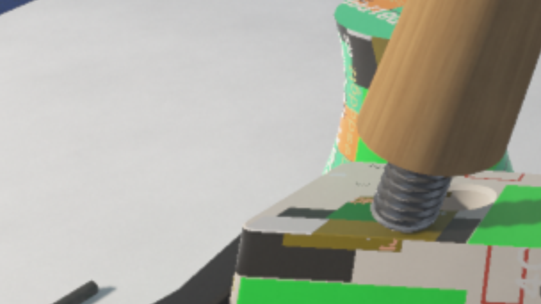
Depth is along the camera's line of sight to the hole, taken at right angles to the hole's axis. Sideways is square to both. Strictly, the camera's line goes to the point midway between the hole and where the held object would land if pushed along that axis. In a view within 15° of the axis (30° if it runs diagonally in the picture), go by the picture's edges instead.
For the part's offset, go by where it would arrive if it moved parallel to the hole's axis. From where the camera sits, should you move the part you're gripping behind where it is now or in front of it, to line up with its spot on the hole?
Behind
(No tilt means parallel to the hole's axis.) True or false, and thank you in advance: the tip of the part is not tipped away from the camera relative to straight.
False
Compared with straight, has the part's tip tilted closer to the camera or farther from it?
Farther from the camera.
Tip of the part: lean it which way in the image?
Right
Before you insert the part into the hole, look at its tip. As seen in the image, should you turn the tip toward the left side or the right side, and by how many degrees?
The right side, 12 degrees
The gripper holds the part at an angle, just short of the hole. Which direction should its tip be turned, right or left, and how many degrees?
Right, 12 degrees
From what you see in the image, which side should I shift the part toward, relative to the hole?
The right
